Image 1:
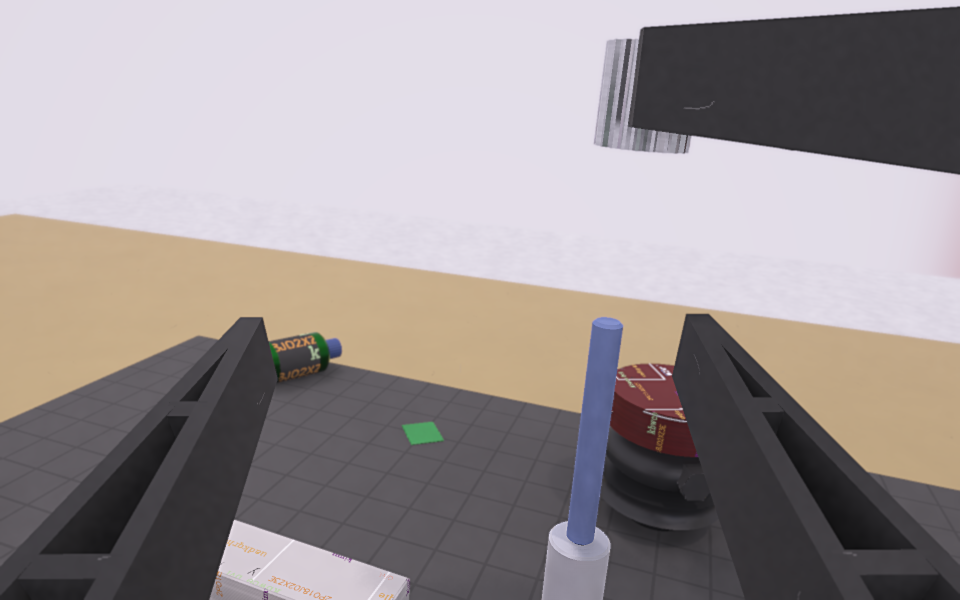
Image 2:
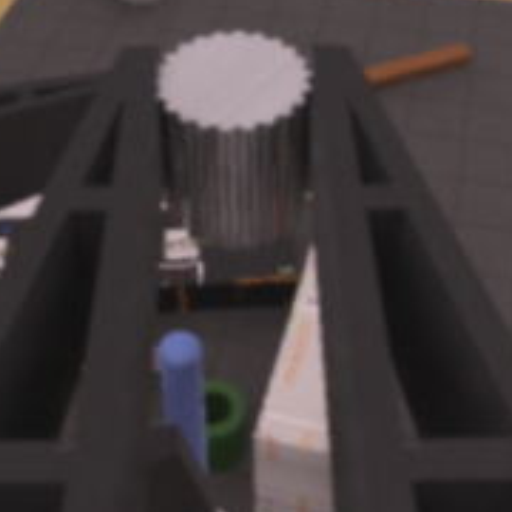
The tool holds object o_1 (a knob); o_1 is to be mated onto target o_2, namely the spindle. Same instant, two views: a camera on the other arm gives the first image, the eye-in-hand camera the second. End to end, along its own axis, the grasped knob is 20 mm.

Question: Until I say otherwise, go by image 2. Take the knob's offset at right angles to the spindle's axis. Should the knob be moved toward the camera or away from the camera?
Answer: away from the camera

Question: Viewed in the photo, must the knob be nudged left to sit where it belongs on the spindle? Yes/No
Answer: Yes

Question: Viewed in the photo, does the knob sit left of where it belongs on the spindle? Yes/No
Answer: No
